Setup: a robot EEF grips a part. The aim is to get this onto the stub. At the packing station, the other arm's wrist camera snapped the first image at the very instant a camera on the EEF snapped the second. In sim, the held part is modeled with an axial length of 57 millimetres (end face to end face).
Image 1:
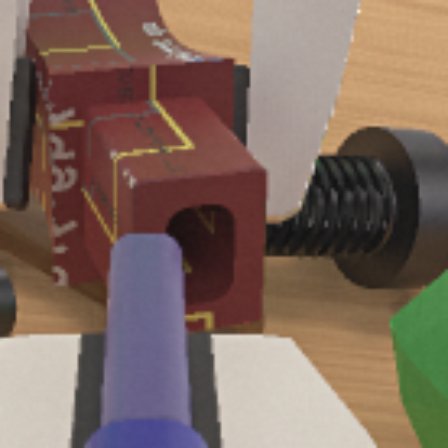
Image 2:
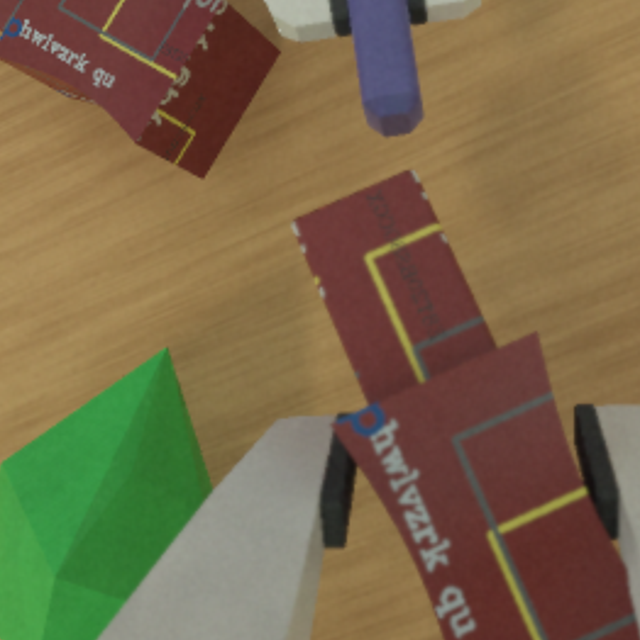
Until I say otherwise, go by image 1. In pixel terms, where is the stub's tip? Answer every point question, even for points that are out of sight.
[146, 275]

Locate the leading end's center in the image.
[200, 255]

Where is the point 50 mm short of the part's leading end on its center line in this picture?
[89, 96]

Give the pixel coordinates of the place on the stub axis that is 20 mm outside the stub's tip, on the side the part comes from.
[146, 192]

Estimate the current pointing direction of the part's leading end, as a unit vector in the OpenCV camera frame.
[0.27, 0.34, -0.90]

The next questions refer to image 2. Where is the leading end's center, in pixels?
[360, 216]

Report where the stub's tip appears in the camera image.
[395, 125]

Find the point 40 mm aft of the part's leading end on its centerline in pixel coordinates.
[507, 543]

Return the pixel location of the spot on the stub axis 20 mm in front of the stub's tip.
[420, 293]

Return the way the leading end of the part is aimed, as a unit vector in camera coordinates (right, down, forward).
[-0.41, -0.88, 0.23]

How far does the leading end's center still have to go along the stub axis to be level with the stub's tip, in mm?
9.5 mm

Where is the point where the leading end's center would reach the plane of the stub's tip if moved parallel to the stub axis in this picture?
[350, 139]

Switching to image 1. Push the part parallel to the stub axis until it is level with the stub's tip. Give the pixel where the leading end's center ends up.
[203, 298]

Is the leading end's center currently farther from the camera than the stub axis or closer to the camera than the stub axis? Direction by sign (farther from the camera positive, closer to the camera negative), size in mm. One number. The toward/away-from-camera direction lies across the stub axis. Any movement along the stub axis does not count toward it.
2.7

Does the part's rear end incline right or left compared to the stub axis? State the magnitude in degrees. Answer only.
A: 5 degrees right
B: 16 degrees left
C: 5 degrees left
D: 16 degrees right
B

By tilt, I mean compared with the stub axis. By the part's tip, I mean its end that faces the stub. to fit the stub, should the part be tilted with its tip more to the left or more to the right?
left

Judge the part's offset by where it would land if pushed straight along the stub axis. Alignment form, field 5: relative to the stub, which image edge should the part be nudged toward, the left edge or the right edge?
Left edge

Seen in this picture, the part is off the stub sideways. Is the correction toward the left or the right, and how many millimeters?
Toward the left, 5.5 mm

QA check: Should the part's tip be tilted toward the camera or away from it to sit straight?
The tip should be tilted 2° toward the camera.

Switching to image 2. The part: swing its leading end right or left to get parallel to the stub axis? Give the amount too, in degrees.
Right, 16 degrees

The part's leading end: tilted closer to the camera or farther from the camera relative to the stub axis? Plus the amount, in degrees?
Farther, 1 degree

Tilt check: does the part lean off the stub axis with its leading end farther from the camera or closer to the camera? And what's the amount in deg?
Farther, 1 degree
